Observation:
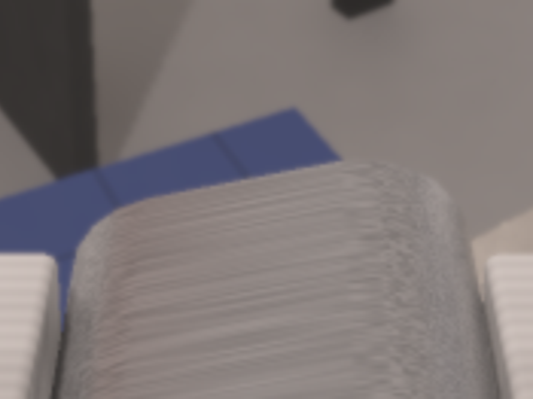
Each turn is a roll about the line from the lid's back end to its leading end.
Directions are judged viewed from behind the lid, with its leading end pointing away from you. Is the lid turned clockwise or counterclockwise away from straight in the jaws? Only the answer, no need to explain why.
counterclockwise
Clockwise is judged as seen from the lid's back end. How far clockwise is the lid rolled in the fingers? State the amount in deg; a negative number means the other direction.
-14
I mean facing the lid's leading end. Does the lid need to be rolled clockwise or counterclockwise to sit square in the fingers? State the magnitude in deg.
counterclockwise, 14 degrees
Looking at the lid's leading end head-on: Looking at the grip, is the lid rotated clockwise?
yes
